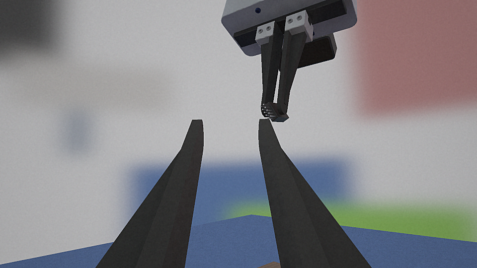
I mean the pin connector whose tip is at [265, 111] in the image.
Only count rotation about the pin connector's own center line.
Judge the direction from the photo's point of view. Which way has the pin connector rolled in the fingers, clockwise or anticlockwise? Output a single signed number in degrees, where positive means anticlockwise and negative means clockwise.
27
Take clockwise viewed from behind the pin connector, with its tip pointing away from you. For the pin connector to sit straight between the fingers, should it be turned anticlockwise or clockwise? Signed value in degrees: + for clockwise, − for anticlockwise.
-27
